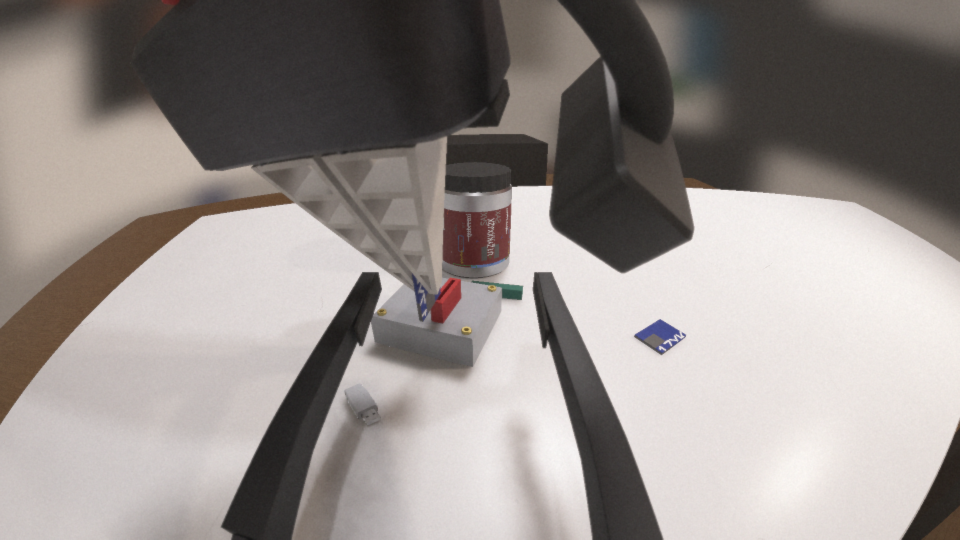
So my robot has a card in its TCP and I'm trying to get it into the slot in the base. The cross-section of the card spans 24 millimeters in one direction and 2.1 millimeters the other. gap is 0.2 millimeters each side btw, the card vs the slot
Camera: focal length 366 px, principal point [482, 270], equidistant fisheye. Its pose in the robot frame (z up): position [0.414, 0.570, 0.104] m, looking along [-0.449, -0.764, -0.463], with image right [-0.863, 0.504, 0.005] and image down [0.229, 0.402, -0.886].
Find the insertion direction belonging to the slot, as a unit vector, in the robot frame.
[0.00, 0.00, -1.00]
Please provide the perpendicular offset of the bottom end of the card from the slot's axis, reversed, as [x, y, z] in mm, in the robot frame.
[-16.3, -15.4, 0.0]
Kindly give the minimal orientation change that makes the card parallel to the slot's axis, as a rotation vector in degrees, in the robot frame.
[7, -5, 0]
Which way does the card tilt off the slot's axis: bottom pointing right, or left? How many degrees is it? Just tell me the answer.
2 degrees right
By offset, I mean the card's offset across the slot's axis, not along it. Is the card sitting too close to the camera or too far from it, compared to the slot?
Too close
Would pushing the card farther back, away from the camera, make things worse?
No
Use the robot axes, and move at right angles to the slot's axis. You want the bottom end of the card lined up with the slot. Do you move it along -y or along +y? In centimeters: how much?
1.54 cm -y
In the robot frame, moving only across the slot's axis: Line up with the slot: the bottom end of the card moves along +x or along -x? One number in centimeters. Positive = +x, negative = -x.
-1.63
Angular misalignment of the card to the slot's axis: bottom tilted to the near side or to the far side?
Far side
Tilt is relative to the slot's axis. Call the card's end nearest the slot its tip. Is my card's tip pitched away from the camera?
Yes.
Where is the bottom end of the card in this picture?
[430, 306]
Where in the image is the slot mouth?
[446, 289]
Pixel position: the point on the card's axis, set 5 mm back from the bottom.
[429, 299]
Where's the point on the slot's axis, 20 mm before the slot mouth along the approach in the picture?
[444, 258]
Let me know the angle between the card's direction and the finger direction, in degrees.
21
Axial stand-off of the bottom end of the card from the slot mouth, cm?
0.20 cm
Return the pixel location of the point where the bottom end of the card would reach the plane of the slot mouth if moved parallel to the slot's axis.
[430, 309]
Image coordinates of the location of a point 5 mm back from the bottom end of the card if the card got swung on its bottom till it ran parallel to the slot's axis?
[429, 298]
